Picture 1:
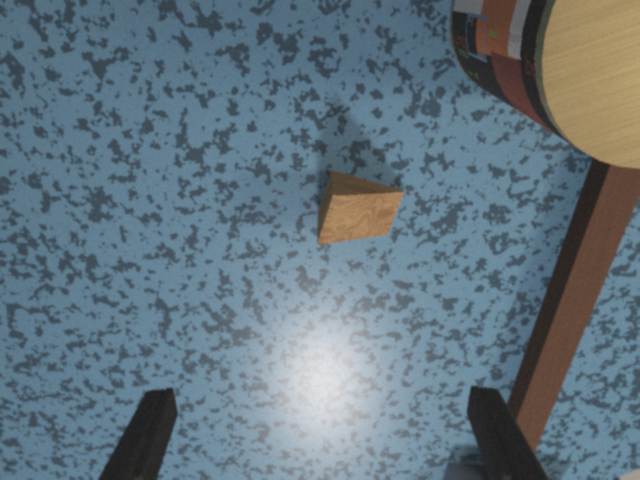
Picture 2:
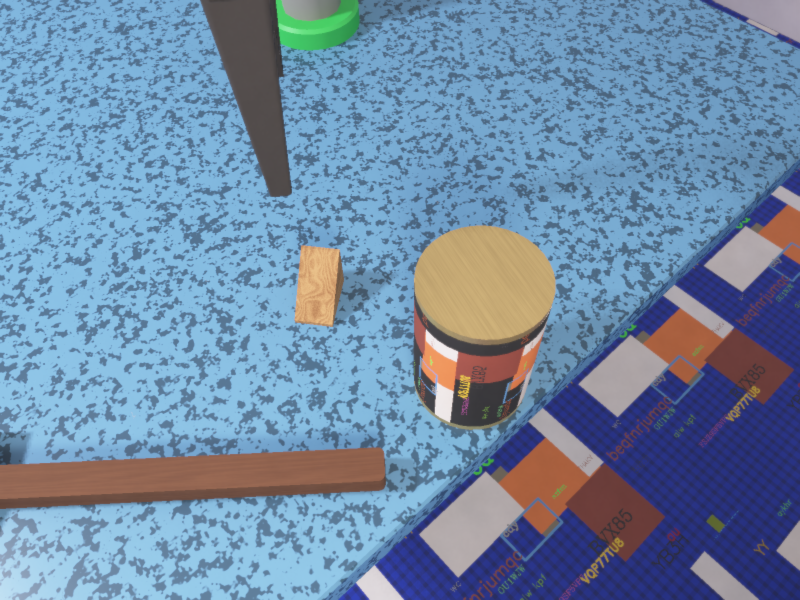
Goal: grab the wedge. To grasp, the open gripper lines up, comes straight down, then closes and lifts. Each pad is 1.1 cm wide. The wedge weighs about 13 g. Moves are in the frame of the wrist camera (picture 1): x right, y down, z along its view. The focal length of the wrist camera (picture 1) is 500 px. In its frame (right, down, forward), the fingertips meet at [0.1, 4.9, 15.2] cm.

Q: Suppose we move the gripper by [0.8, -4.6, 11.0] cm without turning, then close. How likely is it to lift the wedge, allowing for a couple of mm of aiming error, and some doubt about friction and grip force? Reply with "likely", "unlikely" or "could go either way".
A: unlikely
